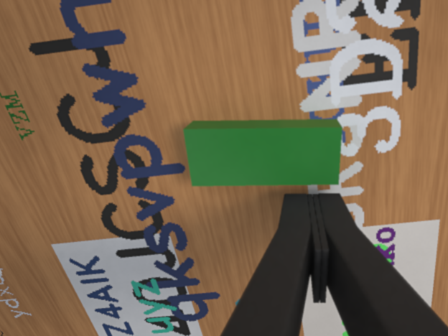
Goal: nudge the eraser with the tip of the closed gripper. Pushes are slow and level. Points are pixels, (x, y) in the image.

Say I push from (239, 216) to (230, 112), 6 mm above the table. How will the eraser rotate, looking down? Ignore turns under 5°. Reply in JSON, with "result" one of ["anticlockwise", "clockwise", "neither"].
{"result": "clockwise"}
